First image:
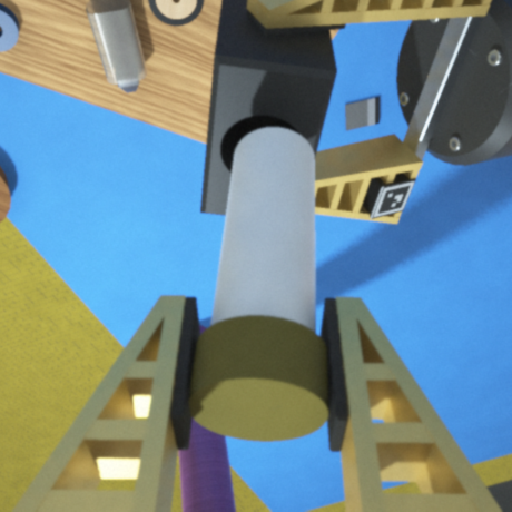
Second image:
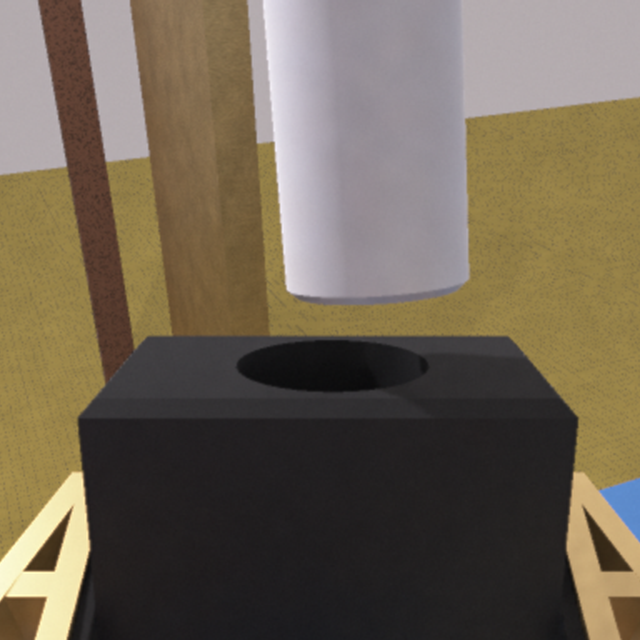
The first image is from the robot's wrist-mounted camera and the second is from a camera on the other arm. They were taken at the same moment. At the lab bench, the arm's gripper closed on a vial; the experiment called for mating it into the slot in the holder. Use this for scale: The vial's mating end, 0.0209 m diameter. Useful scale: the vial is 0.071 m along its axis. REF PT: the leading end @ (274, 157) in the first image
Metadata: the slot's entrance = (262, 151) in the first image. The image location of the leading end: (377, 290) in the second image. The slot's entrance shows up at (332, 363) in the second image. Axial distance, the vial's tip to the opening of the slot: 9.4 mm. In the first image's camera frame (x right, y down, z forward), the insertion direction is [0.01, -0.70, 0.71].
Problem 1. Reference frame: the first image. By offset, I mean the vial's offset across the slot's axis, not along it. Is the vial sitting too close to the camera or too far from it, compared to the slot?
Too close
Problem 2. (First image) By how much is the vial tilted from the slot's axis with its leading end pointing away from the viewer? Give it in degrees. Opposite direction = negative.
-4
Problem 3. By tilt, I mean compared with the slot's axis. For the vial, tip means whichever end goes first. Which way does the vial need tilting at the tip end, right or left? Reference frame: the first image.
Left
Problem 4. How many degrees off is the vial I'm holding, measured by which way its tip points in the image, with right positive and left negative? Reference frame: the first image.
3°
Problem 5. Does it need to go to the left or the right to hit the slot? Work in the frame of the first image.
left
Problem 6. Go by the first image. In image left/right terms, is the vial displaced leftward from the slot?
No
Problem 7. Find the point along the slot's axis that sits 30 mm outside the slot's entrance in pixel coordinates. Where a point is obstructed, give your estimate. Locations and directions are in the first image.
(261, 224)
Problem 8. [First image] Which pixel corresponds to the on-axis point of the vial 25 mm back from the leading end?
(269, 227)
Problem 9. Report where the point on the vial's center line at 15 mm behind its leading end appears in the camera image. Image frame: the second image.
(370, 156)
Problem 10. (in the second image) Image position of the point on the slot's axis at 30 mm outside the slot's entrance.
(332, 102)
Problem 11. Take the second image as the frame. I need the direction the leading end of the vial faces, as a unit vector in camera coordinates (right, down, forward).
[0.07, 0.96, 0.27]
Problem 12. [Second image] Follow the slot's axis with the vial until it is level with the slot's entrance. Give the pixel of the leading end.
(376, 369)
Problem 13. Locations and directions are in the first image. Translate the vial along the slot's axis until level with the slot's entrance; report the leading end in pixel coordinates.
(274, 137)
